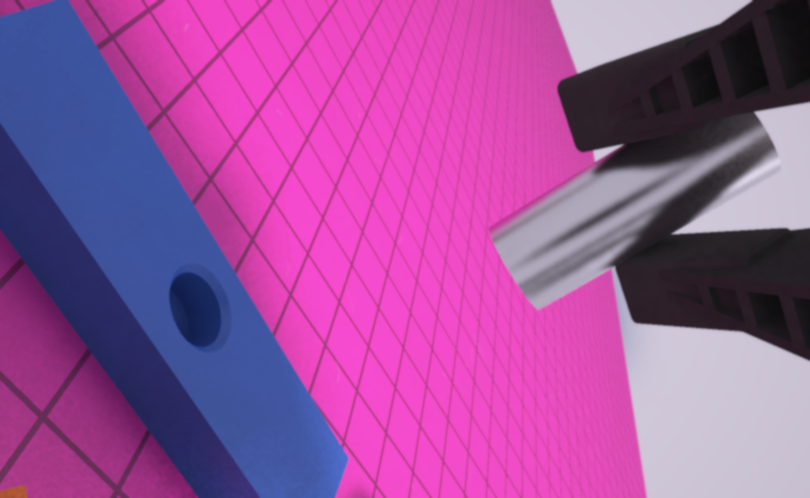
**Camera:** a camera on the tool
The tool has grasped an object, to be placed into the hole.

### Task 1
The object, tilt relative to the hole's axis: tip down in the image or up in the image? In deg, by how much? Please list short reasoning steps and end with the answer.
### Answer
Tip at [514, 268]
30 mm back along its center line: [701, 157]
If it were straight, that would be at [726, 205]
The difference has a component of 53.1 px up in the image
At about 7.39 px/mm, that's 53.1 / 7.39 = 7.2 mm
Its rear end leans asin(7.2 / 30) = 14° that way, so its tip points down in the image
So: Down, 14°
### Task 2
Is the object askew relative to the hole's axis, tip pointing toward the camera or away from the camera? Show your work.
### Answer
If it were straight, the object would be seen about 77° from end-on
It's seen about 83° from end-on
Its rear end leans 83 - 77 = 6° away from the camera, so its tip points toward the camera
So: Toward
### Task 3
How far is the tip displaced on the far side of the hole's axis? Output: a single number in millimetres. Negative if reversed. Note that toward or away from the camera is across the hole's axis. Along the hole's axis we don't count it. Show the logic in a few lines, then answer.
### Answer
Tip at [514, 268], hole at [201, 307]
Gap along the axis ≈ 69.9 mm
Pushed straight in, it lands at [145, 377]
Its miss has a component of 74.4 px toward the camera
Scale that way ≈ 3.49 px/mm
Offset = 74.4 / 3.49 = 21.3 mm
So: -21.3
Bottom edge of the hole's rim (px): [213, 344]
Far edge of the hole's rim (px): [224, 301]
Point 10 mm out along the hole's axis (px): [241, 294]
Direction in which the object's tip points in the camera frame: [-0.83, 0.52, 0.21]
